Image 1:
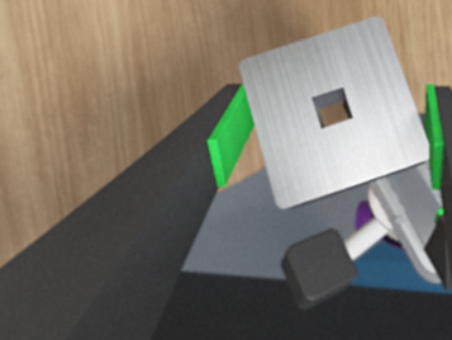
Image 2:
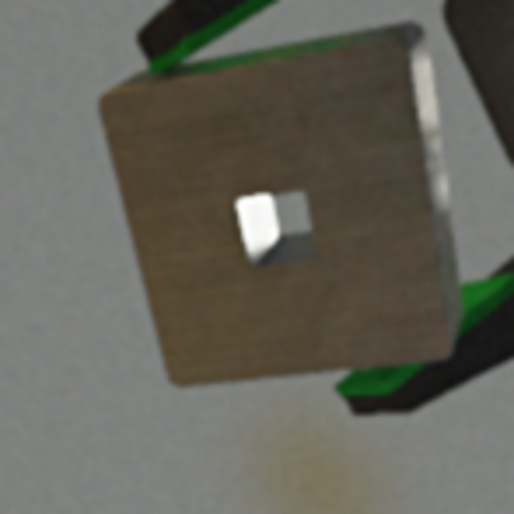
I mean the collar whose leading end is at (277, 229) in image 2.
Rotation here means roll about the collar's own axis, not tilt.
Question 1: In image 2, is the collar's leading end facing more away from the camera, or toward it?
Toward
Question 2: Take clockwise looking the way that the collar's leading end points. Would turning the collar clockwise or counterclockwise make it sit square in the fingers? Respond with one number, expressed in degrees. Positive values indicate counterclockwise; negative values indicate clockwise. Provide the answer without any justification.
-19
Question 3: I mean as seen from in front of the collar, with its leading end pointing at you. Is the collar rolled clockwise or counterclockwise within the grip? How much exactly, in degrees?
Clockwise, 19°
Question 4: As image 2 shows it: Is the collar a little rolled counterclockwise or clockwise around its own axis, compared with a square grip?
Clockwise
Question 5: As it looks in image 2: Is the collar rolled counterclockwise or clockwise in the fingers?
Clockwise
